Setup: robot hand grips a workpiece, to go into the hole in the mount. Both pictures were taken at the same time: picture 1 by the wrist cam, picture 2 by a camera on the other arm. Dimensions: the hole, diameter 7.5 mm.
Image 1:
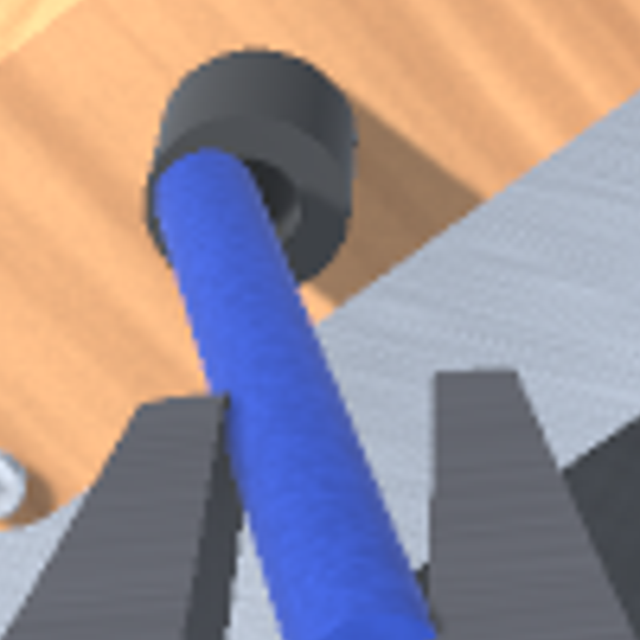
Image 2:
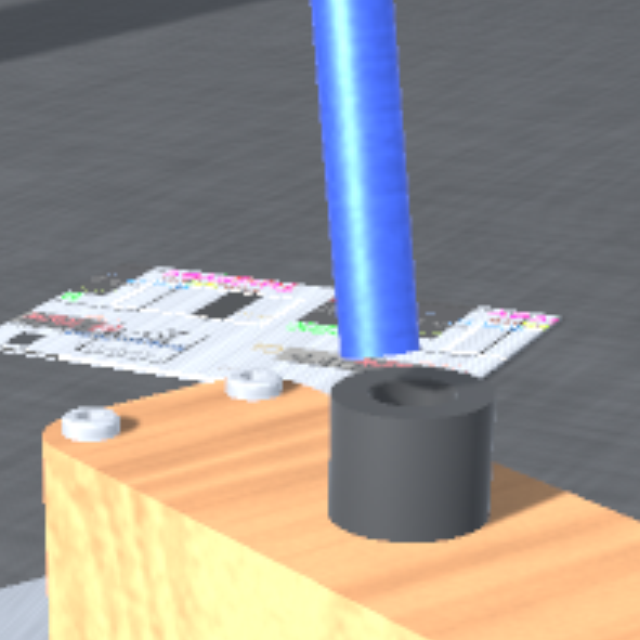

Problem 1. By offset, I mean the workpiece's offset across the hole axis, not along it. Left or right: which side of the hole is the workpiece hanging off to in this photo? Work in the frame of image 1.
left
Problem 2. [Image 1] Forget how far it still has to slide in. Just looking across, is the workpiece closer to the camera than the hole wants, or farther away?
closer
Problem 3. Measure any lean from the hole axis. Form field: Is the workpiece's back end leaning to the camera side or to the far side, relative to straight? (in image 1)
The back end leans 8.5° to the camera side.
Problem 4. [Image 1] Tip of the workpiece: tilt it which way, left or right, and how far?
10.6° to the right
